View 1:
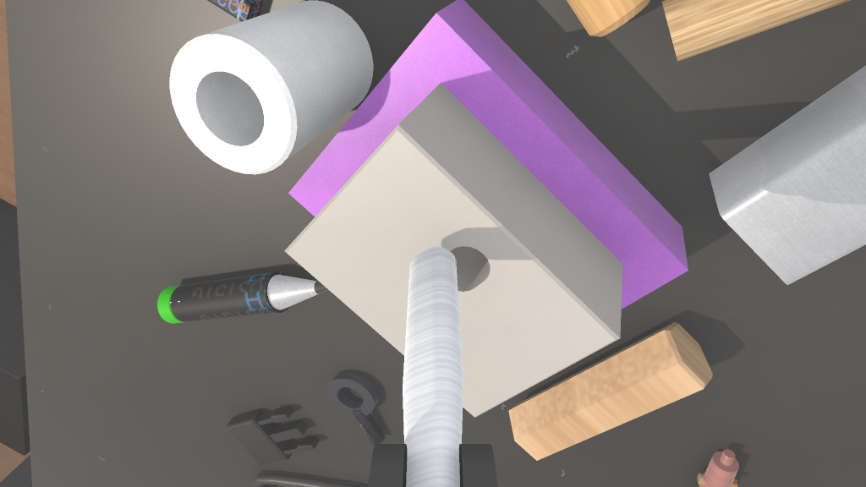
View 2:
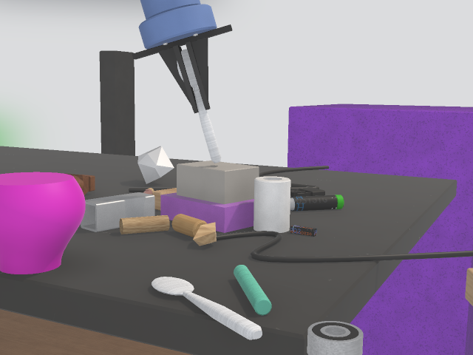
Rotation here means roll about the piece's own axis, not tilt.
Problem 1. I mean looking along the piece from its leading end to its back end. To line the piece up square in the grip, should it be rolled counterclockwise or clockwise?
counterclockwise
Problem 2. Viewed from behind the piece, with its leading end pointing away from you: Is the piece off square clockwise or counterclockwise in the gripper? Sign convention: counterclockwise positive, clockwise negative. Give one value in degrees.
28
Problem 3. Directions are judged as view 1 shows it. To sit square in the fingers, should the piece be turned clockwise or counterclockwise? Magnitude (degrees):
clockwise, 28°
